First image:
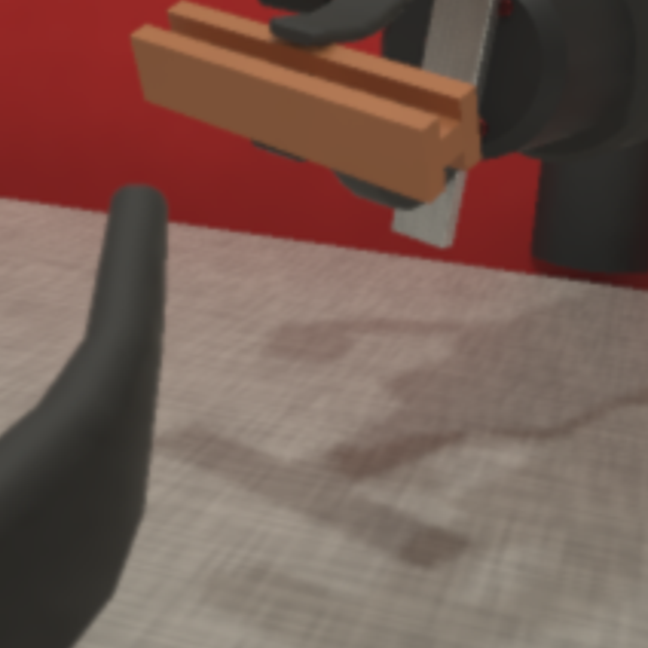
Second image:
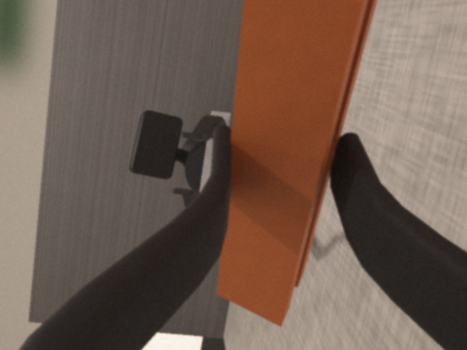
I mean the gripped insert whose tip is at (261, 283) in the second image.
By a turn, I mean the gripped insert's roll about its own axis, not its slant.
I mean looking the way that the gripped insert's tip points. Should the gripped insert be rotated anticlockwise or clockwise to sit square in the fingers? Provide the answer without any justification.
Anticlockwise

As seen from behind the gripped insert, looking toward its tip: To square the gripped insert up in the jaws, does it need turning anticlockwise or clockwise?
Anticlockwise

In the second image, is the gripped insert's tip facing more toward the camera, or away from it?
Away

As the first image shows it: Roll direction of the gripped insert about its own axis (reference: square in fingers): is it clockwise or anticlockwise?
Anticlockwise
